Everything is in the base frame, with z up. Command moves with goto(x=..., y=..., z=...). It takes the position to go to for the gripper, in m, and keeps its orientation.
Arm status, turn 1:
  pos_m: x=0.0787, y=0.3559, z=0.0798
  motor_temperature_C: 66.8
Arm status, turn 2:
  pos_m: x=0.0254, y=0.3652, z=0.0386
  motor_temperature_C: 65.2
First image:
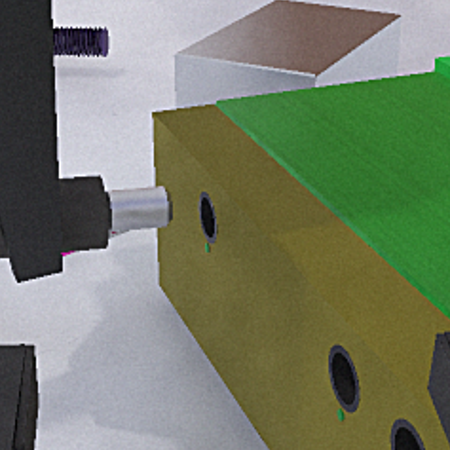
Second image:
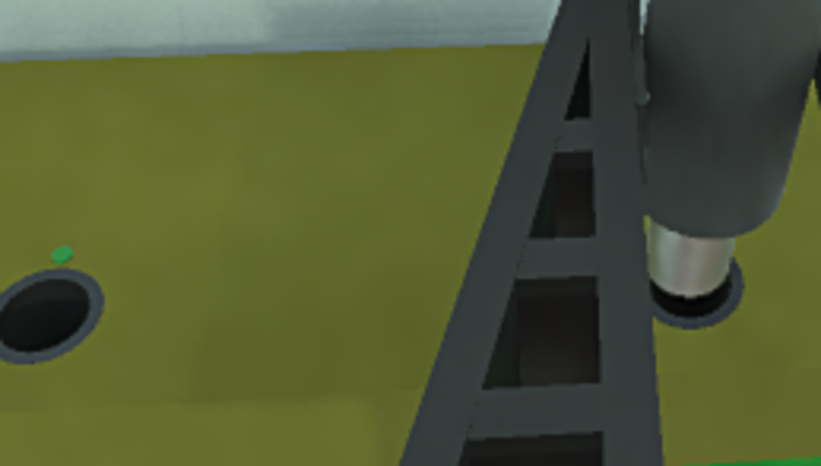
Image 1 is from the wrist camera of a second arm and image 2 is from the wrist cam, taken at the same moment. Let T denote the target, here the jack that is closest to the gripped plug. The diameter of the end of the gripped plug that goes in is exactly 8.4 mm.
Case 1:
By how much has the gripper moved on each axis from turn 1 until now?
x=-0.0533, y=0.0093, z=-0.0412
